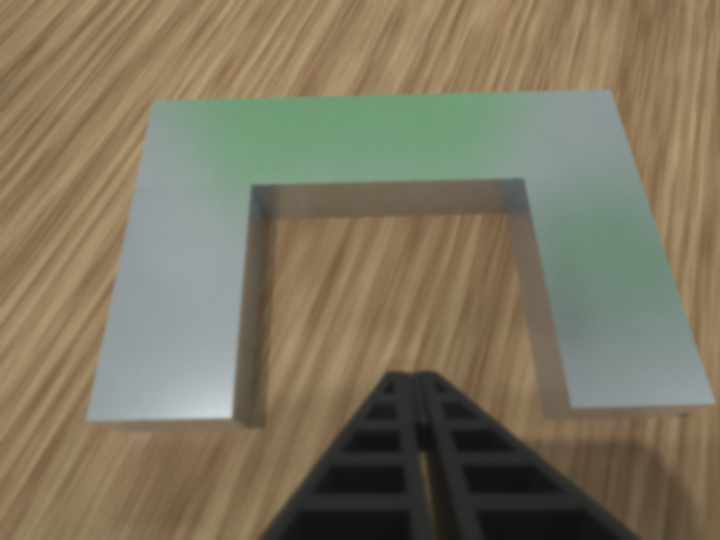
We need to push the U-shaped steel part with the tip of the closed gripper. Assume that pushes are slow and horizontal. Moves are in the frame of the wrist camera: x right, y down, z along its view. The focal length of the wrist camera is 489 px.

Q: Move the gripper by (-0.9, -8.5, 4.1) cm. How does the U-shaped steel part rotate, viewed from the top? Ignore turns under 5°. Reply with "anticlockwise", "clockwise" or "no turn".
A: no turn

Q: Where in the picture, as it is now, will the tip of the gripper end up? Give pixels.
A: (364, 59)
